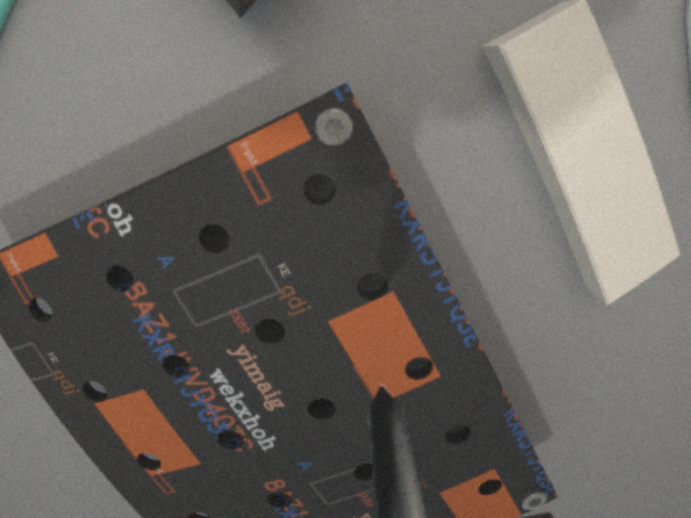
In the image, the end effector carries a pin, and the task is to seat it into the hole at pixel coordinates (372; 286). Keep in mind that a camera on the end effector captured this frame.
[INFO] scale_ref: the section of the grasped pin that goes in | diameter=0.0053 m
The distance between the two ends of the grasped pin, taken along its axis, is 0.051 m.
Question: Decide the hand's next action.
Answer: Swing the pin's back end 5° away from the viewer, pivoting on its tip. Move the pin 1.8 mm to the right and 9.5 mm toward the viewer. Then push it straight in.
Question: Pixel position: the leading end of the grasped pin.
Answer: [381, 388]
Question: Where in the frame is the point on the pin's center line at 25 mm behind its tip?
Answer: [396, 484]
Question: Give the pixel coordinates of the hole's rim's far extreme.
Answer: [375, 299]
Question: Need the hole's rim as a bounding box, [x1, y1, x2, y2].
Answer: [357, 273, 388, 300]
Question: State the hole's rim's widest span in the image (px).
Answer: 31 px
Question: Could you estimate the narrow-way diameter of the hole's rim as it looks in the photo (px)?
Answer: 27 px
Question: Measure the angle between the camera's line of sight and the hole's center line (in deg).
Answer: 26°
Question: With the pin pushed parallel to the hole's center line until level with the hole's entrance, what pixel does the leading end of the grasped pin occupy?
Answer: [371, 330]
